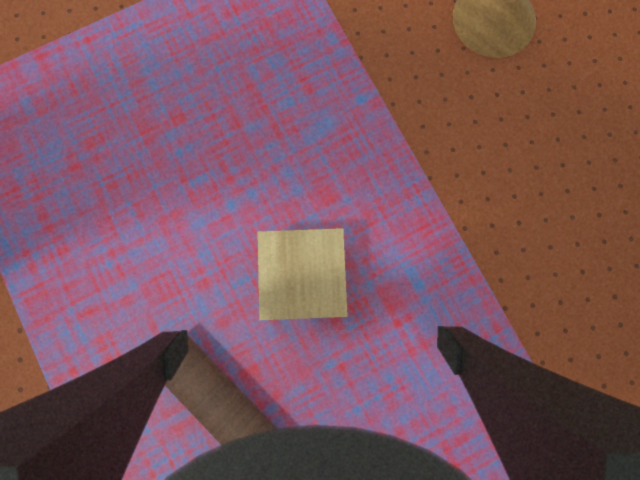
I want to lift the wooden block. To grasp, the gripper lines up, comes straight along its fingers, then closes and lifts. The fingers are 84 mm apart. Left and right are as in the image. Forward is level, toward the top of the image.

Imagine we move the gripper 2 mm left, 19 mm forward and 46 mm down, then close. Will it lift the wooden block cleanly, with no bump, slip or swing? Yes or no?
No

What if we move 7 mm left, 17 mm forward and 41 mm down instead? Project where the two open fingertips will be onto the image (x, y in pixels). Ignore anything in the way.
(199, 294) and (395, 291)

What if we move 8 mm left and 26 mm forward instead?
(167, 263) and (410, 260)
